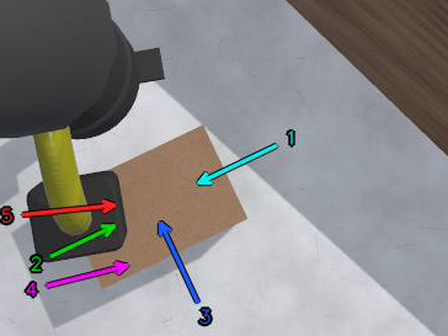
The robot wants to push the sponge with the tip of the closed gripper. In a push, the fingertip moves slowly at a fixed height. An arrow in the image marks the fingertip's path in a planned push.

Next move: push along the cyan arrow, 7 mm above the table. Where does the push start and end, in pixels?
From (275, 146) to (199, 182)

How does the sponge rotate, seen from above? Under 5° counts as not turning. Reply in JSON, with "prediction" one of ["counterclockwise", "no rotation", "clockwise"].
{"prediction": "no rotation"}
